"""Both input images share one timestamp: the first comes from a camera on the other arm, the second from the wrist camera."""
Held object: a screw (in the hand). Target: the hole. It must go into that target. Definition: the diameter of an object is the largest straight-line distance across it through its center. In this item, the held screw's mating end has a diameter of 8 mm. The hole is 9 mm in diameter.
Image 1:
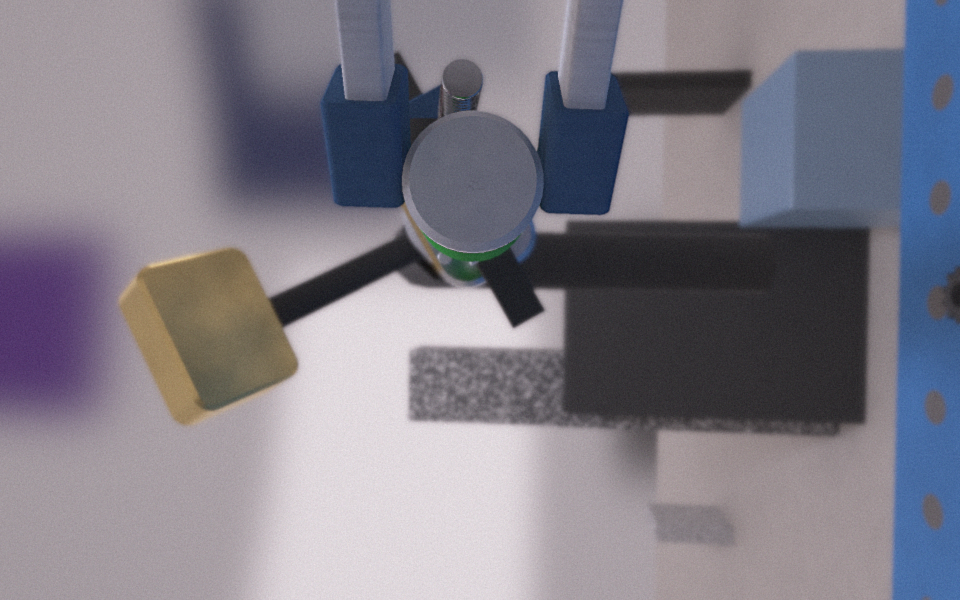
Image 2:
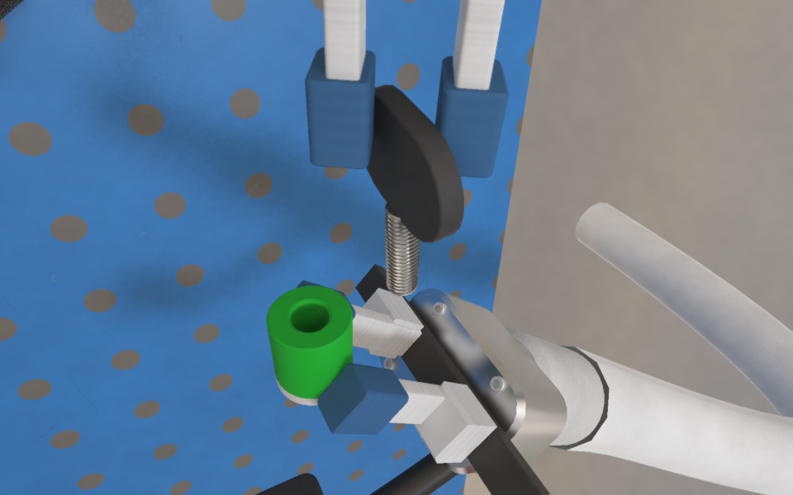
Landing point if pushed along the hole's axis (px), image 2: (401, 290)
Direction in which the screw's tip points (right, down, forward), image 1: [0.09, -0.10, -0.99]
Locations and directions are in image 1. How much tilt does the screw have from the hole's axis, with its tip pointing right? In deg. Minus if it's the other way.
+4
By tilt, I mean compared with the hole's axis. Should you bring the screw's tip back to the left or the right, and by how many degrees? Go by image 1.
The left, 4°
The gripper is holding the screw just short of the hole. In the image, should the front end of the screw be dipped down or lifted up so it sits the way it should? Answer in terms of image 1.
down
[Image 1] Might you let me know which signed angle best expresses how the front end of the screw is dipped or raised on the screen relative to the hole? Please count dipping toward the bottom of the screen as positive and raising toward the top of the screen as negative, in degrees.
-5°
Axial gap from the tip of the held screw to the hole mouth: 2.3 mm
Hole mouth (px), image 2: (309, 315)
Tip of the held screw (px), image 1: (462, 78)
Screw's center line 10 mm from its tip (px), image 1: (459, 100)
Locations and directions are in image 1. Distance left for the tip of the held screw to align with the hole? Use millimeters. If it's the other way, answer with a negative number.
-1.7
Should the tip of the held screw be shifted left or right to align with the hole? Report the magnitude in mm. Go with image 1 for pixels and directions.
1.7 mm right
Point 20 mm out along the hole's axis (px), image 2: (304, 253)
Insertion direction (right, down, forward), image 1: [0.02, 0.00, -1.00]
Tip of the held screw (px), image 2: (401, 284)
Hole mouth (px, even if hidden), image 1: (472, 205)
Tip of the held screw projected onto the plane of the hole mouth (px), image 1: (462, 73)
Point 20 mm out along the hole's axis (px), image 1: (471, 219)
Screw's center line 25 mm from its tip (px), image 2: (403, 212)
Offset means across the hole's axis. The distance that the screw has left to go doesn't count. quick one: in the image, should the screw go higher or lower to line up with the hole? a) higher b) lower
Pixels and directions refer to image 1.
b
